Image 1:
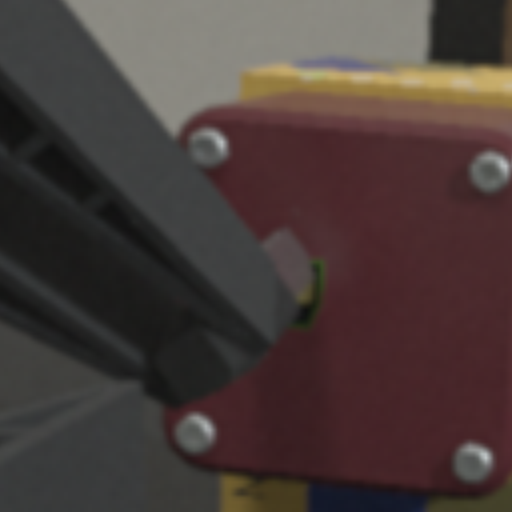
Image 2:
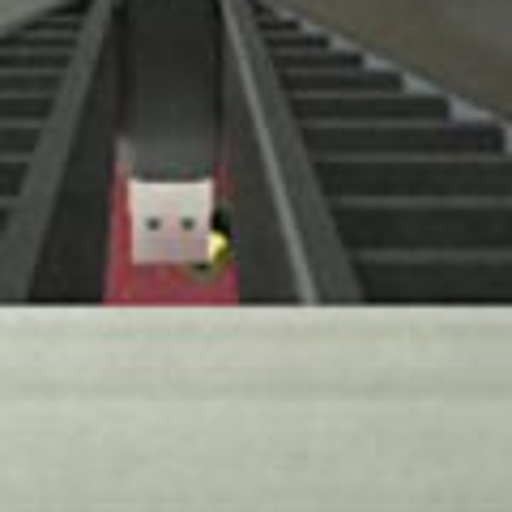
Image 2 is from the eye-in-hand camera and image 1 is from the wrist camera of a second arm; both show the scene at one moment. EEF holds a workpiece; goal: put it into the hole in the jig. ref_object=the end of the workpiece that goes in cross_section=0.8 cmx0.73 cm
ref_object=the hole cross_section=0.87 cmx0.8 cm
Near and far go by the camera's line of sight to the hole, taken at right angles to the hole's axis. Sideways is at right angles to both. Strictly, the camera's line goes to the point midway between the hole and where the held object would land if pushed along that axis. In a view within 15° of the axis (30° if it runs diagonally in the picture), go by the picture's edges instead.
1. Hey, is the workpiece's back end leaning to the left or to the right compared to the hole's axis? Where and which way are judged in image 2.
right
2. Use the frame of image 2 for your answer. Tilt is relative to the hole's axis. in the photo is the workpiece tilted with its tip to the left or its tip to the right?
left
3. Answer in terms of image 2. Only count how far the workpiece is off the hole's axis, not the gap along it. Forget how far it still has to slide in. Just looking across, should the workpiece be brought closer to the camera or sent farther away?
farther away
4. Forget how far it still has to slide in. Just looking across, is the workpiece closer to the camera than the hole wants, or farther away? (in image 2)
closer
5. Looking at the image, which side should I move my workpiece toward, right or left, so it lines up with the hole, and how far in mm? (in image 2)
Right, 3 mm
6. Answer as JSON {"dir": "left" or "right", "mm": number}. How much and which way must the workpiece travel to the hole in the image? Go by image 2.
{"dir": "right", "mm": 3}
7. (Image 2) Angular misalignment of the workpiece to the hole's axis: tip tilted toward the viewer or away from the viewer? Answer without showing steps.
toward
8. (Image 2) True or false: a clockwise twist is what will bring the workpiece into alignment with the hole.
True
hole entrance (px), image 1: (286, 292)
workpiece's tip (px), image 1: (280, 265)
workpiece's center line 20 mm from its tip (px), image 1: (232, 321)
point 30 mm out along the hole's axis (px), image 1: (211, 327)
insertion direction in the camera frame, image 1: [0.18, -0.16, 0.97]
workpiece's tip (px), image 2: (170, 241)
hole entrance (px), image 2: (194, 229)
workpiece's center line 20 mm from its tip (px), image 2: (170, 90)
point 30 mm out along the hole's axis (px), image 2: (155, 38)
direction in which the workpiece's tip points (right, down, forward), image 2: [0.00, 0.83, 0.56]
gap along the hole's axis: 2 mm
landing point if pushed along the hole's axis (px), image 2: (173, 254)
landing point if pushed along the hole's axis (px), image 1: (286, 262)
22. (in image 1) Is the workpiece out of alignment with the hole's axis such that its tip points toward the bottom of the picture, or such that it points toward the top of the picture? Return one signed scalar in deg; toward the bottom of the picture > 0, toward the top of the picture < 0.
-11
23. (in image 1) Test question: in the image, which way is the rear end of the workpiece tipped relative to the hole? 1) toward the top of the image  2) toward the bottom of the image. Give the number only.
2
